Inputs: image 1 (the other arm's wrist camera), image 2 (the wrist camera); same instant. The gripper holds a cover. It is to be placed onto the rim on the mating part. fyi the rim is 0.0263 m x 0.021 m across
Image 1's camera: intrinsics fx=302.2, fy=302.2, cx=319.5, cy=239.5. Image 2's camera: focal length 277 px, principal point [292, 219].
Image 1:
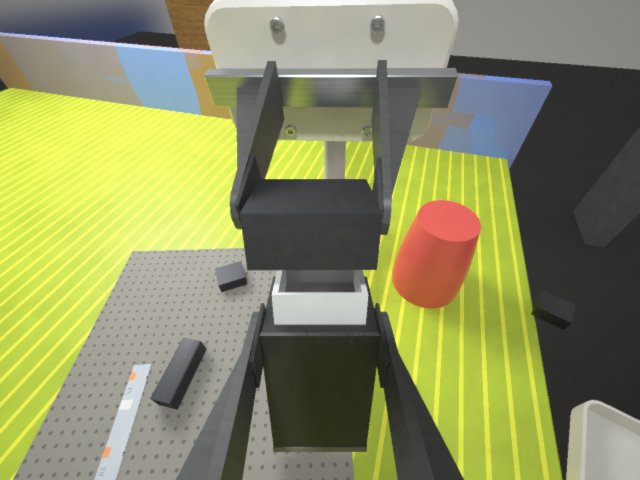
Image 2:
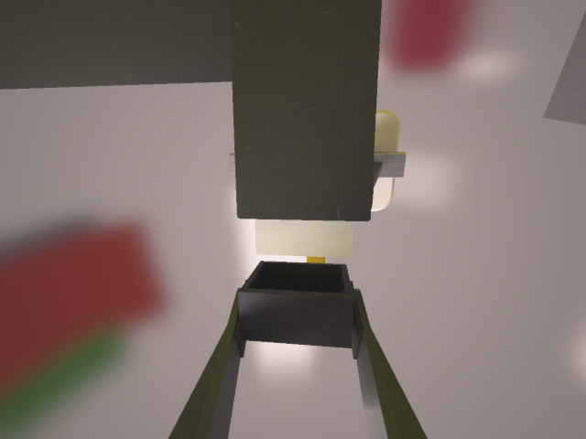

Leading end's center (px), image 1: [313, 244]
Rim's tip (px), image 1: [320, 273]
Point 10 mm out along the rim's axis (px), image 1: [320, 244]
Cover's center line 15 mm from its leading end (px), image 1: [312, 194]
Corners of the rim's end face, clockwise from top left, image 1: [280, 255], [359, 255], [368, 295], [271, 295]
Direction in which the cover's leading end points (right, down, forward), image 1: [0.00, 0.88, 0.47]
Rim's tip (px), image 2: [305, 245]
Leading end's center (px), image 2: [299, 275]
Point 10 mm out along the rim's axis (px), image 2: [305, 276]
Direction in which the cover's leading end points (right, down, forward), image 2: [0.00, -0.98, -0.18]
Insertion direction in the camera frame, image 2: [0.00, -0.98, -0.18]
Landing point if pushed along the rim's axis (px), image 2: [299, 244]
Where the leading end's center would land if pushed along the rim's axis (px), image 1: [313, 274]
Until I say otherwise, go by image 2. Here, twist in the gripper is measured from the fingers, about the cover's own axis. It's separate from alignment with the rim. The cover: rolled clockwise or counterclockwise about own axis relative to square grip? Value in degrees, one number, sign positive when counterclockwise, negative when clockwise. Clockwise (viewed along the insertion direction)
6
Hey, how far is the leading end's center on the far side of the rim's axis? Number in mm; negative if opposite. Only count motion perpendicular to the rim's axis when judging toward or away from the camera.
0.9
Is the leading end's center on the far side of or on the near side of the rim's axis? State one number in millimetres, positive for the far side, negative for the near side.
0.9
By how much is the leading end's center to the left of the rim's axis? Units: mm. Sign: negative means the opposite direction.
1.9
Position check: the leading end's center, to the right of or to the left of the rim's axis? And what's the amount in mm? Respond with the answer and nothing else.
Left, 1.9 mm
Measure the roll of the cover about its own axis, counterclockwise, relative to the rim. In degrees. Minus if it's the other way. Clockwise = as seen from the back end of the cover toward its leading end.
0
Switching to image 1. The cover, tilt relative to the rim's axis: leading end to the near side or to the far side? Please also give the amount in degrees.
0°
